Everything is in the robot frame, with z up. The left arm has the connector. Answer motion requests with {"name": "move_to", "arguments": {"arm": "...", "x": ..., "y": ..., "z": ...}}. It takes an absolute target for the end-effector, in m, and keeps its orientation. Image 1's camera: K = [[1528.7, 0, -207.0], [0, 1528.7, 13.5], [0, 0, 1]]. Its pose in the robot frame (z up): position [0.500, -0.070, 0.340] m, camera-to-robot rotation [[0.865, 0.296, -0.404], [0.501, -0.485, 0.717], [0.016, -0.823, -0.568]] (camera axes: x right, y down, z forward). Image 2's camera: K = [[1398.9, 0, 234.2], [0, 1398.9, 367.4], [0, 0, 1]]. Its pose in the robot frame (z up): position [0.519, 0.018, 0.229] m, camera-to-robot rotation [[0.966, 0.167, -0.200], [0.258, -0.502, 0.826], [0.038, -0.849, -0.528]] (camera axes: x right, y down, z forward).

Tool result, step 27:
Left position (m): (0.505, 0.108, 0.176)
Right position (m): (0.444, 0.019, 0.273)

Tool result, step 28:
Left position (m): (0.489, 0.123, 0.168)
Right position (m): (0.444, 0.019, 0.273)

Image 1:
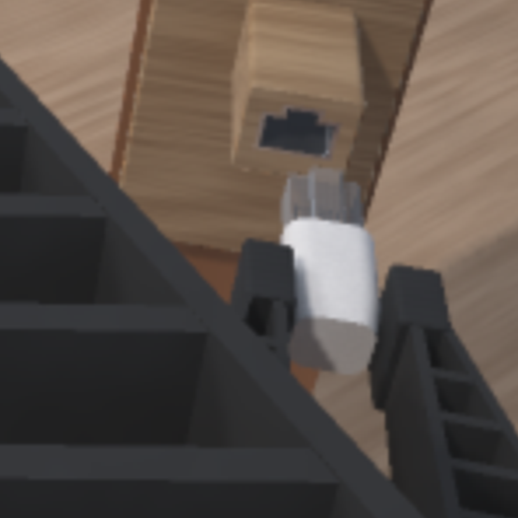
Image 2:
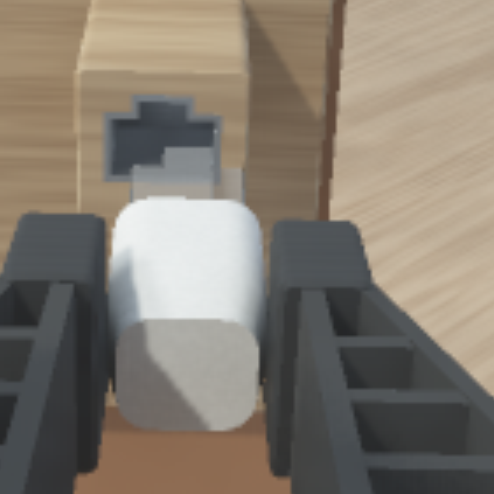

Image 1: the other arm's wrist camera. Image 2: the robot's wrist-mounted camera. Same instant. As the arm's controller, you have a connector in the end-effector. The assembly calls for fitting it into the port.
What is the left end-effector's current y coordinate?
0.123 m
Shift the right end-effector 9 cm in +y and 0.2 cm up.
{"name": "move_to", "arguments": {"arm": "right", "x": 0.444, "y": 0.109, "z": 0.275}}
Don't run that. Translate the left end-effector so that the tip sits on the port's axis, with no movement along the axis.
{"name": "move_to", "arguments": {"arm": "left", "x": 0.486, "y": 0.122, "z": 0.165}}
